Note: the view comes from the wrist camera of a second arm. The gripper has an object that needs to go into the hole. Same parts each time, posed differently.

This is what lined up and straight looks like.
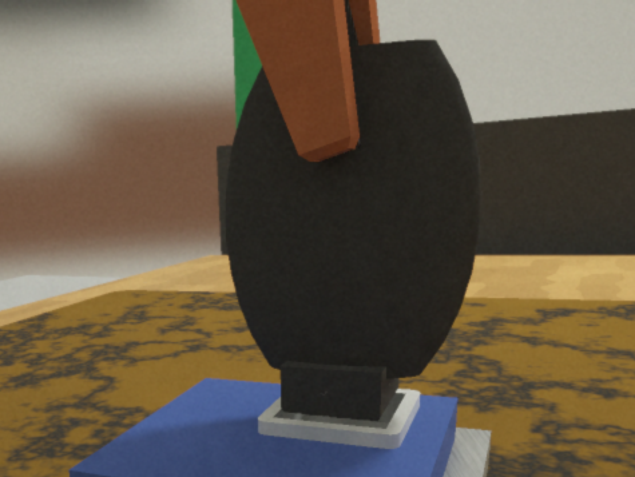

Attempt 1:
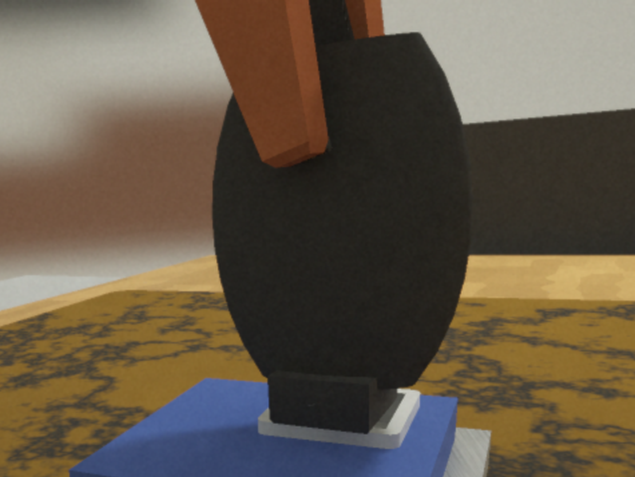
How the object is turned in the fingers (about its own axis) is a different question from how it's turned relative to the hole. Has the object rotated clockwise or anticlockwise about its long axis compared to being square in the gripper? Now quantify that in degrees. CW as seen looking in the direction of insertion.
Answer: 7 degrees anticlockwise
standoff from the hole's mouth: 0.6 mm

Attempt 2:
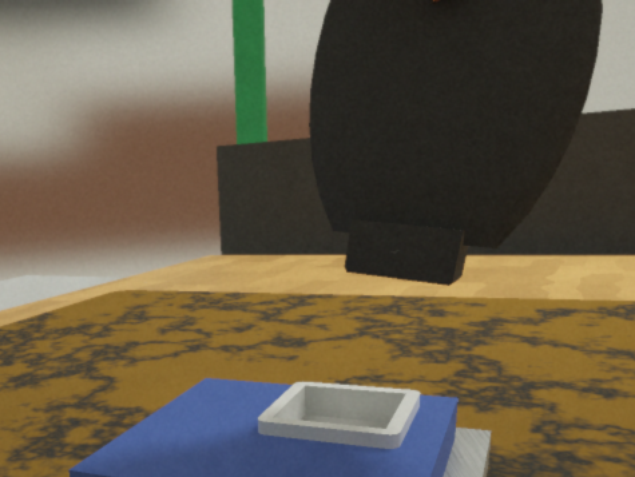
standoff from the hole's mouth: 29.5 mm

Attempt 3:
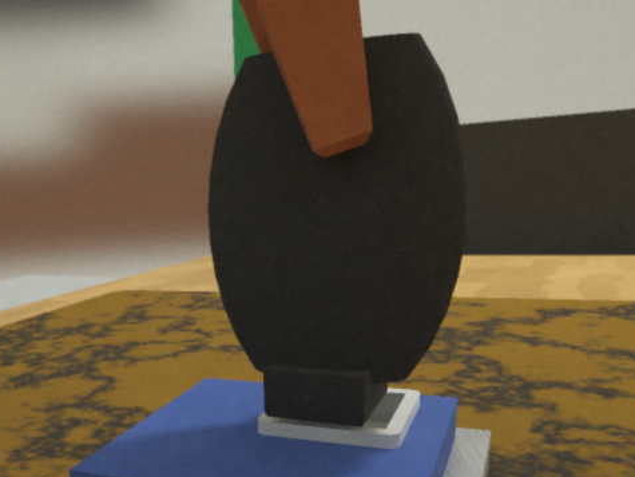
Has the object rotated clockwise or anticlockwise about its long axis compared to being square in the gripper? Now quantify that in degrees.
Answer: 22 degrees clockwise
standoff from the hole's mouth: 1.3 mm

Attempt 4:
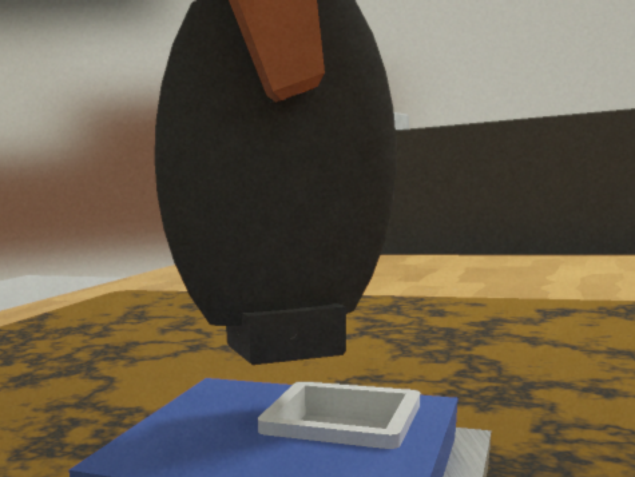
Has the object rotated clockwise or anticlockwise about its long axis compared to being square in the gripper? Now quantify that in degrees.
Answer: 7 degrees anticlockwise
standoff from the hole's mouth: 12.7 mm

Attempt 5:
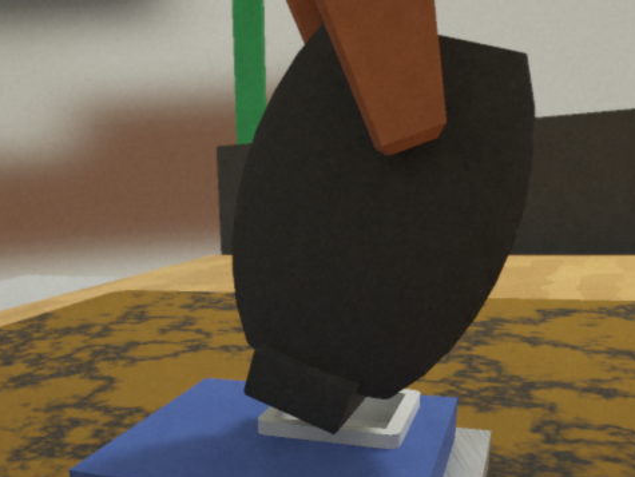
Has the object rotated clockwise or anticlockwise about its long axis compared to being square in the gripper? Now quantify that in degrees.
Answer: 22 degrees clockwise
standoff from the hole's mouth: 4.1 mm
